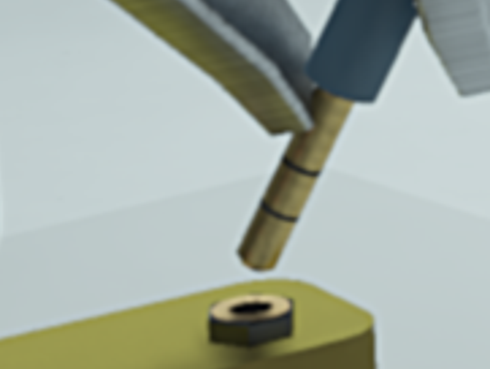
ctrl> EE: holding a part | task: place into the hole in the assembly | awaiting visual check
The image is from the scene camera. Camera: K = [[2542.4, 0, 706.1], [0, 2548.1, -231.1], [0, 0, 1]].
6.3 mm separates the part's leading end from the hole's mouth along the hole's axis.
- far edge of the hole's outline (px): (250, 301)
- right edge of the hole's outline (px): (273, 306)
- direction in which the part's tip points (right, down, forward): [-0.44, 0.89, 0.14]
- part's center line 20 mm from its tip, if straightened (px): (246, 129)
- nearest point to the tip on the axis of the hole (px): (248, 265)
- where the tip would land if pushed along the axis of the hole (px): (255, 306)
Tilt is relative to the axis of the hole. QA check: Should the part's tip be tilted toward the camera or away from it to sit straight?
The tip should be tilted 8° toward the camera.
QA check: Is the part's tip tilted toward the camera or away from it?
The tip is tilted 8° away from the camera.
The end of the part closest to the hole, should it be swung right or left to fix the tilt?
It should be swung right.
